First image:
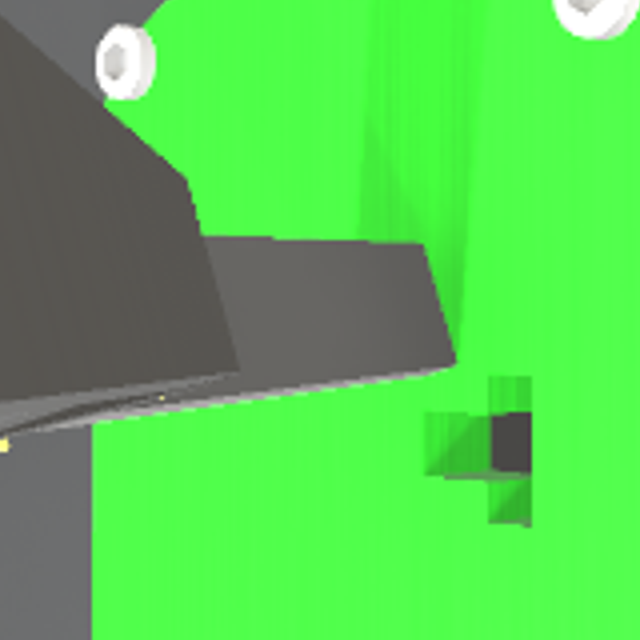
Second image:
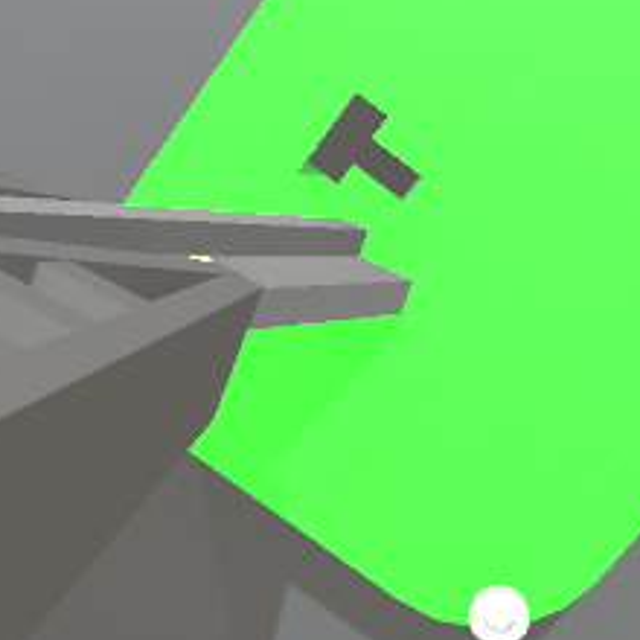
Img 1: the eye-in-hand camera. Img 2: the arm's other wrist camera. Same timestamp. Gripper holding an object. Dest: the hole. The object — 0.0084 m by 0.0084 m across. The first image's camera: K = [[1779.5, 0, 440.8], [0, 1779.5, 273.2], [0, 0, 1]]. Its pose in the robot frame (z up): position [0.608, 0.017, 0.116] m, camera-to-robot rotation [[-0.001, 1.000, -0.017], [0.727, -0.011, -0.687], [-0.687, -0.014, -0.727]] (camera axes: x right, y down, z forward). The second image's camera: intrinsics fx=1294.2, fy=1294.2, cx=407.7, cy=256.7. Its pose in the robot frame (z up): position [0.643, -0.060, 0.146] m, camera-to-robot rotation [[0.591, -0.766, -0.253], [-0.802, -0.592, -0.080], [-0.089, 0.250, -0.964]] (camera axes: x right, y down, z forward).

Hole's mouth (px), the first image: (475, 447)
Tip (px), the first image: (384, 322)
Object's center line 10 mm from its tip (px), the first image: (319, 326)
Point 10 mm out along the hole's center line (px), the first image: (365, 457)
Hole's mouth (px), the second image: (367, 164)
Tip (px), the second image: (367, 279)
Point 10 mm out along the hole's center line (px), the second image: (353, 186)
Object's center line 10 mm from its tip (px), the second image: (320, 280)
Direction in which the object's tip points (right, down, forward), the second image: [0.37, 0.00, 0.93]
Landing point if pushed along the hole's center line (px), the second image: (370, 272)
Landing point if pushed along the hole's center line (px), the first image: (407, 322)

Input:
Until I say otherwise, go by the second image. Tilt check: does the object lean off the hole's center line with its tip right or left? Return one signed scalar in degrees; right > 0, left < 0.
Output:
17

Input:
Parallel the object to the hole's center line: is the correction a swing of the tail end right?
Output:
Yes

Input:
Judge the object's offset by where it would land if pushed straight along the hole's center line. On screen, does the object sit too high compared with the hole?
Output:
No

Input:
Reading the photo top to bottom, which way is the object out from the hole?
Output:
Toward the bottom

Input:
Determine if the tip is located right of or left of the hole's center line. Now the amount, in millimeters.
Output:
0.2 mm right

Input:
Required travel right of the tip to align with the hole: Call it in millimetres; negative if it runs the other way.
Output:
-0.2

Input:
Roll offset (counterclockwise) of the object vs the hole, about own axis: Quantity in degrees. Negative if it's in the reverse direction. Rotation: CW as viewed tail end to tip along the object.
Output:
17

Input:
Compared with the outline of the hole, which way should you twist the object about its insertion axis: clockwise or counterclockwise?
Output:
Twist it clockwise.

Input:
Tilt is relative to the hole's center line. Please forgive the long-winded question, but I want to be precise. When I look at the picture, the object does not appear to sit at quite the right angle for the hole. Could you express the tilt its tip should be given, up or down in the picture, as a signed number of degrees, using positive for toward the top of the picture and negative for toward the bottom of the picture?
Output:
+13°

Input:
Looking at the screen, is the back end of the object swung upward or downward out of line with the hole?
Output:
upward

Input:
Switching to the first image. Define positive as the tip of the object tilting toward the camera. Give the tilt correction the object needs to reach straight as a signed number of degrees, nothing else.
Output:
22
